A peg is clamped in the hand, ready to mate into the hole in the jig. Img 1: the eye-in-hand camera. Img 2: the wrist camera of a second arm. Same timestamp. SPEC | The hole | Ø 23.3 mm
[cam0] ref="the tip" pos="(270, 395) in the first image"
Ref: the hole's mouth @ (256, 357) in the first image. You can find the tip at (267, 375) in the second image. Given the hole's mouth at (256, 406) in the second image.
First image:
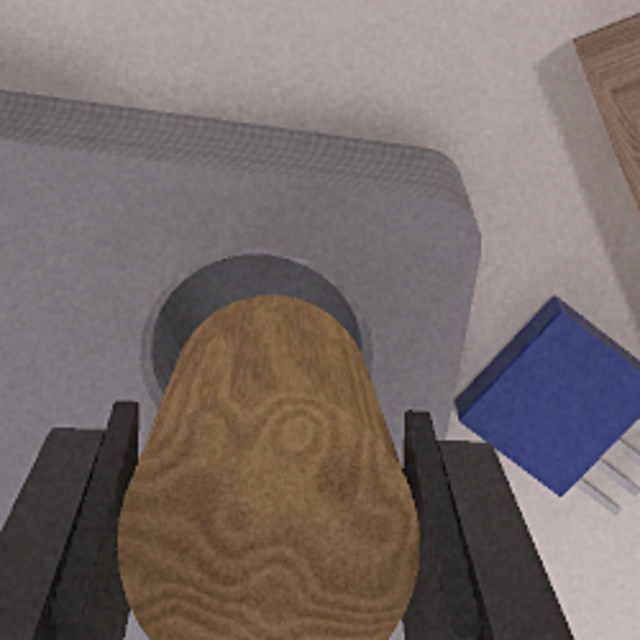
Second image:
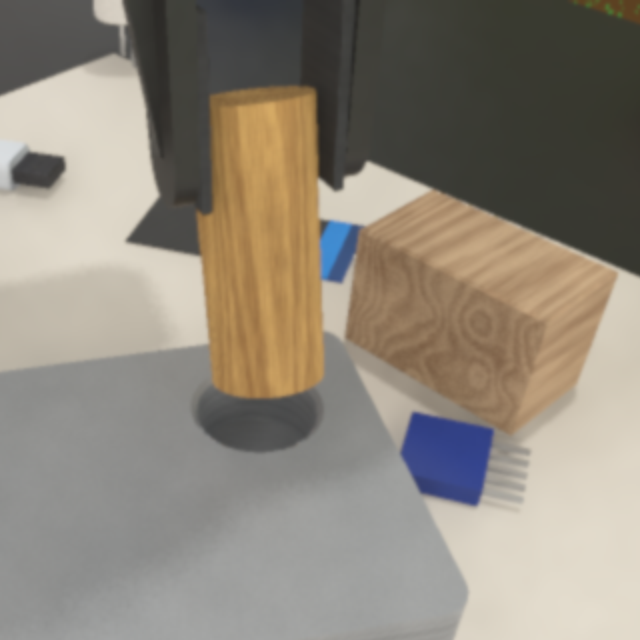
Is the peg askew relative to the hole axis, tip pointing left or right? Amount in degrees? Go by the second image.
Right, 7°
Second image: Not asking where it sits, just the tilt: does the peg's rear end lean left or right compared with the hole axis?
Left
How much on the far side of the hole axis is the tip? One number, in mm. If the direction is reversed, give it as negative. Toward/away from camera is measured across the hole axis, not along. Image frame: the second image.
0.4
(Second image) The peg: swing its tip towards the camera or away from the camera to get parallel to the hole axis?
Away
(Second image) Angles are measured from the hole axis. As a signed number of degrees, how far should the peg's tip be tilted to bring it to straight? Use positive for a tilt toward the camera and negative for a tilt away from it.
-17°
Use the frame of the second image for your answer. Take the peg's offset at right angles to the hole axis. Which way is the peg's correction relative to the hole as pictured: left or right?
Left
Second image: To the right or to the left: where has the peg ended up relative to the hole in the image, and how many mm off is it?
To the right, 1.7 mm
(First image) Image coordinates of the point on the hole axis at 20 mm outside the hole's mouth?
(251, 459)
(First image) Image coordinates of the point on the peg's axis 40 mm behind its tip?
(269, 507)
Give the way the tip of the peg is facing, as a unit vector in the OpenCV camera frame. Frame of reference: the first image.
[0.01, 0.06, 1.00]
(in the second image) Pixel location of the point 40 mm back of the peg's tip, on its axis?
(253, 152)
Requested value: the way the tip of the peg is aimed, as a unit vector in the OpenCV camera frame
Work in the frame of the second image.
[0.11, 0.88, 0.47]
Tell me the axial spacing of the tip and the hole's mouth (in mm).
7.6 mm
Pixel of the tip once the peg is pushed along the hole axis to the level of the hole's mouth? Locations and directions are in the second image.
(265, 405)
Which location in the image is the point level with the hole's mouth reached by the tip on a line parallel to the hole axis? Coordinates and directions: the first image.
(271, 360)
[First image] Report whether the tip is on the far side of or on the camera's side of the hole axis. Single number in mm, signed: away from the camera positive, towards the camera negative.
0.3
